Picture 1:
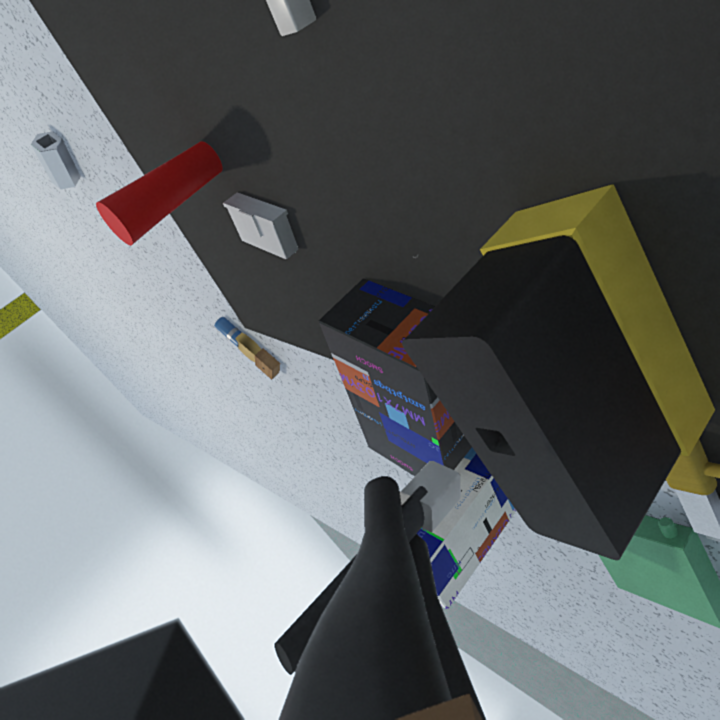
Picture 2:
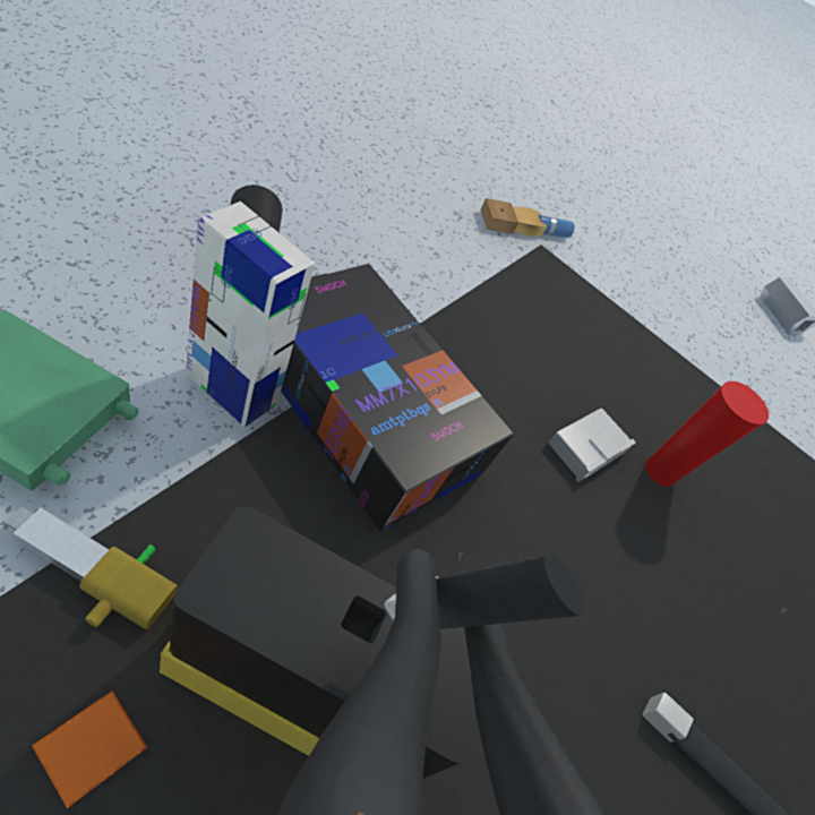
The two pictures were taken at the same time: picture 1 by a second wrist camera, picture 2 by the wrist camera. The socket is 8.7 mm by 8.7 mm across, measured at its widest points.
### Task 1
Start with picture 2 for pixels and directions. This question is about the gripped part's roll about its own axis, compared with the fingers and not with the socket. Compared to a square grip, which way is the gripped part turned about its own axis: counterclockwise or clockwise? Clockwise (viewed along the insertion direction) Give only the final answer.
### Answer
Clockwise
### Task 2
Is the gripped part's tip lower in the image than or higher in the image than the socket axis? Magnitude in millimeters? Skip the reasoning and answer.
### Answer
Lower, 3.2 mm
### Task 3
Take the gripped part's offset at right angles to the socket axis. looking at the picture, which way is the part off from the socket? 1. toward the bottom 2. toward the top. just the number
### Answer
1
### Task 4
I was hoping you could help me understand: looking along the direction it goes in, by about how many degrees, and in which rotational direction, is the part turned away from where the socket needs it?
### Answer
25° clockwise
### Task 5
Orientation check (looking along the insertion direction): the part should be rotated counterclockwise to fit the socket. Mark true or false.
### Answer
True
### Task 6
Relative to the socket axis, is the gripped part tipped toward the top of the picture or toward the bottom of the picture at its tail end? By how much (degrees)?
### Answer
Down, 15°
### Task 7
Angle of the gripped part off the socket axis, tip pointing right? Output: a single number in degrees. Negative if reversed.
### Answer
-7
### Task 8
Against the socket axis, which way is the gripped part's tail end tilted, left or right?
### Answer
Right
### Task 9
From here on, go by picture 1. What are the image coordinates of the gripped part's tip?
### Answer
(445, 479)
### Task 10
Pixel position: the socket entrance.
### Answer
(495, 441)
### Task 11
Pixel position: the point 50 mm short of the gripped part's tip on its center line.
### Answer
(289, 652)
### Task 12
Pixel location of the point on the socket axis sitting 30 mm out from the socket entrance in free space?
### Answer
(422, 537)
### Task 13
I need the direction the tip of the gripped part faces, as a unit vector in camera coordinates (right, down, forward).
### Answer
[0.64, -0.48, 0.61]
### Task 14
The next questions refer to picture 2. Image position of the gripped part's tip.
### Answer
(407, 609)
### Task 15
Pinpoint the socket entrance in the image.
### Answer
(364, 619)
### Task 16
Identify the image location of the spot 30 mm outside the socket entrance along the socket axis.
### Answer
(404, 567)
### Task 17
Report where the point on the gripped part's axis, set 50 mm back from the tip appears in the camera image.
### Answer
(558, 586)
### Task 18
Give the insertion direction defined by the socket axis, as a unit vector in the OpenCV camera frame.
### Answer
[-0.31, 0.58, 0.75]
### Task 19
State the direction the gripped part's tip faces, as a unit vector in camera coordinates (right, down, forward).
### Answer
[-0.42, 0.33, 0.85]
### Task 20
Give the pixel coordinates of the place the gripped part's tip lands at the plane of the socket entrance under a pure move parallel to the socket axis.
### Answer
(383, 635)
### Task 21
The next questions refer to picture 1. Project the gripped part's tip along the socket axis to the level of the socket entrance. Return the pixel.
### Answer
(487, 425)
